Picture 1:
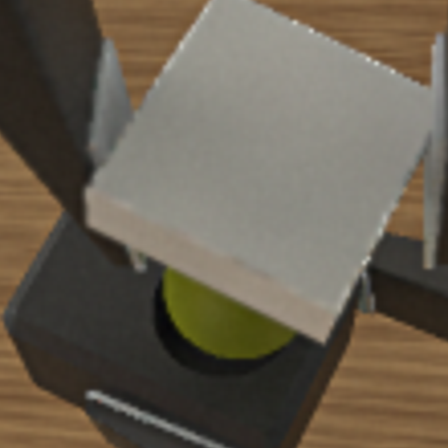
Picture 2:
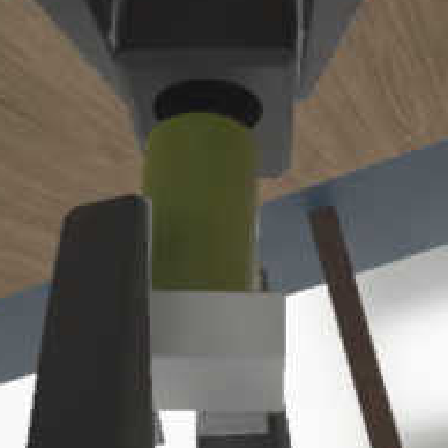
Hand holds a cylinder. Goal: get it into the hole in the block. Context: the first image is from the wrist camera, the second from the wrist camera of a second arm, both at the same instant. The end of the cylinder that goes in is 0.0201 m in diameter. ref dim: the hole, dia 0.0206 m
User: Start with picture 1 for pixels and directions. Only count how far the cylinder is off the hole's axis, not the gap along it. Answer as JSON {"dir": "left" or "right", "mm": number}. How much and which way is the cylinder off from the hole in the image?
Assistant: {"dir": "right", "mm": 2}
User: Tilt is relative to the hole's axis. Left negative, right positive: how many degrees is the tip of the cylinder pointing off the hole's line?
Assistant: -5°
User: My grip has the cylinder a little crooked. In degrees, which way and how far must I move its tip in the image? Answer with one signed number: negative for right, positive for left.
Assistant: -5°
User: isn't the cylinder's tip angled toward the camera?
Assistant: no
